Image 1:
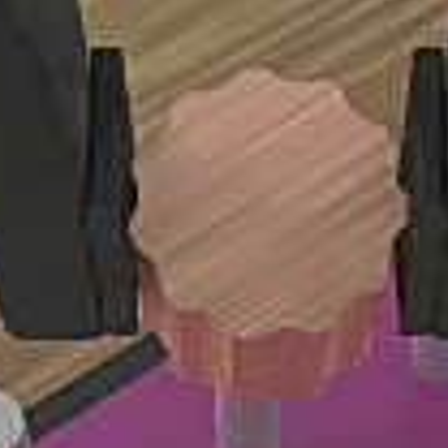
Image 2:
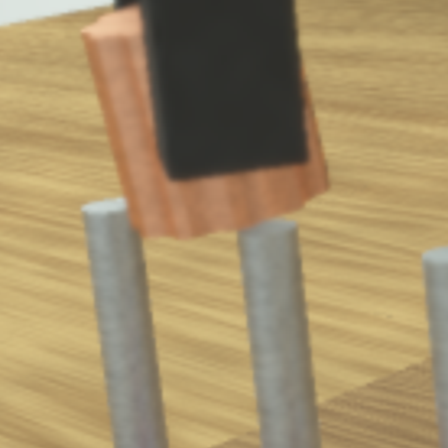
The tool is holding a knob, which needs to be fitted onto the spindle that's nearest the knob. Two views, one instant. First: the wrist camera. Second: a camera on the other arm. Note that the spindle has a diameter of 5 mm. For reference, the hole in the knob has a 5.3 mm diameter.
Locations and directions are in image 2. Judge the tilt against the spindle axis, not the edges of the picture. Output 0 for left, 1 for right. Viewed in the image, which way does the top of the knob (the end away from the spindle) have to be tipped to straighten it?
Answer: 1
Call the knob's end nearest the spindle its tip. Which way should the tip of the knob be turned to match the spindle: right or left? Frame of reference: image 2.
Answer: Left
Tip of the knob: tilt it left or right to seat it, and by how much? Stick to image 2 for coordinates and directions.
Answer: Left by 6.9°
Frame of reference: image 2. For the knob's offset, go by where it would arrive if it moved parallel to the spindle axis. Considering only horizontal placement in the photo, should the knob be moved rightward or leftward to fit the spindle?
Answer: It should be moved rightward.
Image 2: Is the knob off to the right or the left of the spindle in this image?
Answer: The left
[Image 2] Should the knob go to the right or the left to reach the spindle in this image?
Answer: The right
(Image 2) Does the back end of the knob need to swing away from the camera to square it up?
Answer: Yes
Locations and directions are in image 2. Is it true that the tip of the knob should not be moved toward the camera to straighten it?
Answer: No
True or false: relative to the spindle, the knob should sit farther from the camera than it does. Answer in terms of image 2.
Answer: True
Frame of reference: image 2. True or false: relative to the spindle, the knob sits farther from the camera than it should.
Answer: False
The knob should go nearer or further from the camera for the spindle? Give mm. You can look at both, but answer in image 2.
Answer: Further, 1.7 mm.
